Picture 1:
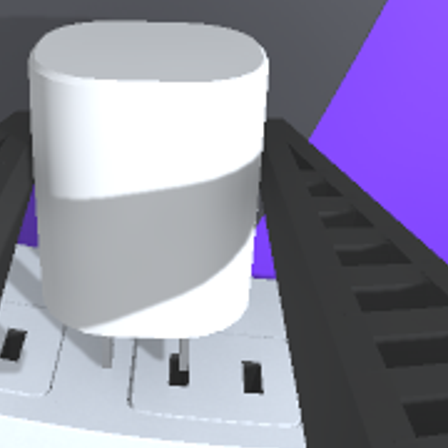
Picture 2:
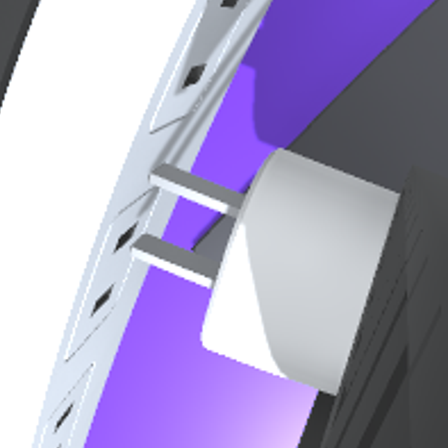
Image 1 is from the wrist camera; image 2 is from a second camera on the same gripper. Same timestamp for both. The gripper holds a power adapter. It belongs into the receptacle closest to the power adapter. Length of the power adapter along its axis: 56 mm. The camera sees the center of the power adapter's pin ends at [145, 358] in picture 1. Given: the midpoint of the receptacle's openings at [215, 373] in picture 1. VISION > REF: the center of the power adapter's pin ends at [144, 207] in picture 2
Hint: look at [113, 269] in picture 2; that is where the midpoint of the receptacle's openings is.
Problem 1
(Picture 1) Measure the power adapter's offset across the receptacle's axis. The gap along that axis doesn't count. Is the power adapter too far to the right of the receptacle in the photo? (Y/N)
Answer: N
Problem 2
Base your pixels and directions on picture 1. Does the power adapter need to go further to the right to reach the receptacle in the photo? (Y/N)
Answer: Y
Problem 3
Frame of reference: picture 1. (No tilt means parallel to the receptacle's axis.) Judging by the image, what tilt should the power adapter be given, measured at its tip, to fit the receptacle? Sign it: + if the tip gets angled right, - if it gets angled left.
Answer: -6°
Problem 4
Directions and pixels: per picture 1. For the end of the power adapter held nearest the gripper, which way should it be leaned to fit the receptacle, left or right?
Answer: right
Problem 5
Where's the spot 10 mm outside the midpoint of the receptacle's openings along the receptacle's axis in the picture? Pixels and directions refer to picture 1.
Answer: [226, 331]
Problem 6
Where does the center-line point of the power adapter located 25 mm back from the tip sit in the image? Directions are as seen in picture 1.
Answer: [146, 239]
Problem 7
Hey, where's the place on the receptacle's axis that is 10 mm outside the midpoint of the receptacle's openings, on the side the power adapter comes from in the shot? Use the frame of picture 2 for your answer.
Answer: [166, 298]
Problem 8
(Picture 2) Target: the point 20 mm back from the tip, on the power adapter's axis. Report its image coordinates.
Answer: [261, 255]
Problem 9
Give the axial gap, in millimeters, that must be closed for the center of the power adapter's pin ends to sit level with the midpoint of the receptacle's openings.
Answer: 0.9 mm
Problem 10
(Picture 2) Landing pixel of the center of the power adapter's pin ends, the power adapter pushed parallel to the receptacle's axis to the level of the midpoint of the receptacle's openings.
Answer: [139, 205]
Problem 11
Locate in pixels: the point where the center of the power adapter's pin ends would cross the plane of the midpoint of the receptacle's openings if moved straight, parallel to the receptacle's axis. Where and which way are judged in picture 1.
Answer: [145, 362]
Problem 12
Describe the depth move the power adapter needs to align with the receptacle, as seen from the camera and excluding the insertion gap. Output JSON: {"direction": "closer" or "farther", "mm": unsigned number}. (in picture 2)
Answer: {"direction": "farther", "mm": 5.0}
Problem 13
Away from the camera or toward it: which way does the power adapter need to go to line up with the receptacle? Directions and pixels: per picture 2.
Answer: away
